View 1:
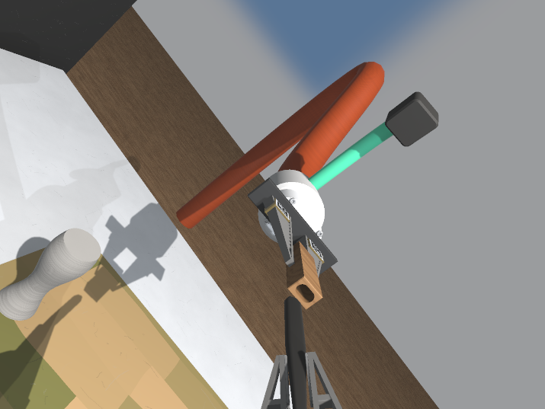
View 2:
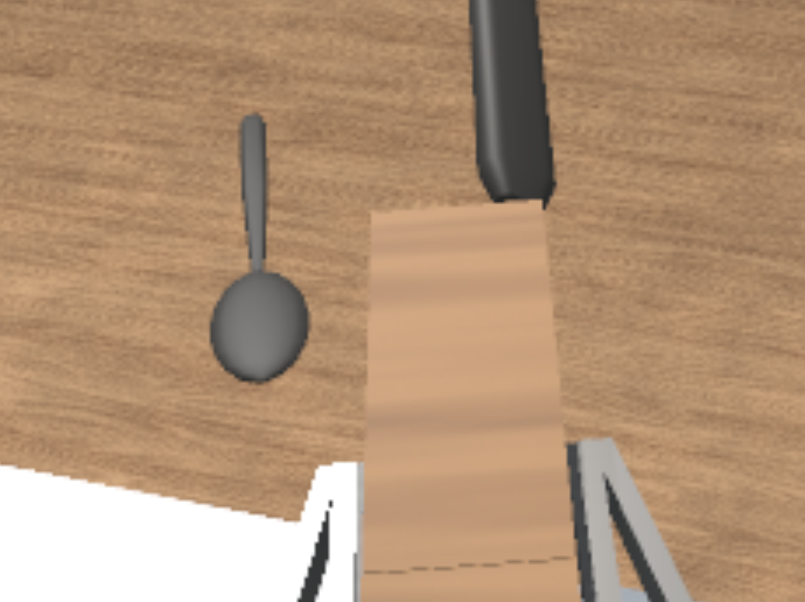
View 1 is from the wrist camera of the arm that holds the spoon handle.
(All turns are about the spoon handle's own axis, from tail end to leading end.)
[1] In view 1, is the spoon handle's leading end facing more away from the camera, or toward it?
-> away

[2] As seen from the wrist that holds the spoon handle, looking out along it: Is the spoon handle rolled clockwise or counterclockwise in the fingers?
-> clockwise

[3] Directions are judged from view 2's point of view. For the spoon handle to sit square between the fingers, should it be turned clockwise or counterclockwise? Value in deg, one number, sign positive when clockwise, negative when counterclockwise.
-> 26
